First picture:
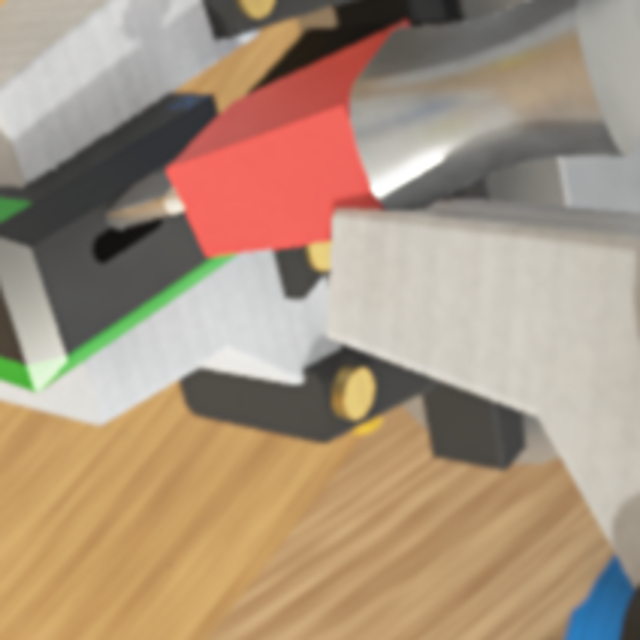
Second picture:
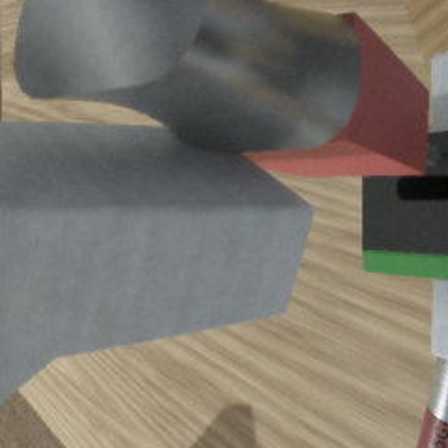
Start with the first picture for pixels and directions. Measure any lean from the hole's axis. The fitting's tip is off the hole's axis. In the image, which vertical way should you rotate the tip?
Up

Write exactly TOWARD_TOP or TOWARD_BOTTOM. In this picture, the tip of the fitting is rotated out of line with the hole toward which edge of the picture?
TOWARD_BOTTOM

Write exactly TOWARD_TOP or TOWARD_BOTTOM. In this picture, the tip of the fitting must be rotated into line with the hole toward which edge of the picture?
TOWARD_TOP

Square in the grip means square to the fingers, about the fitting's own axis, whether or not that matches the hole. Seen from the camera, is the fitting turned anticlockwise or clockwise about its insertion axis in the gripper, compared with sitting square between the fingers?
Anticlockwise

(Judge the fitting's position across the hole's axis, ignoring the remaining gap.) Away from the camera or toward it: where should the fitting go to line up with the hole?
Away from it

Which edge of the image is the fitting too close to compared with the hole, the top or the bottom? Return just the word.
top

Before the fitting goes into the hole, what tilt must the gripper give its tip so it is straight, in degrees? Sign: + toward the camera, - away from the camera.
-11°

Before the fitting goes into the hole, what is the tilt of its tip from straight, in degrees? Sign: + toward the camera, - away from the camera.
+11°

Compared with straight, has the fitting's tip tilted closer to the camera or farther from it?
Closer to the camera.
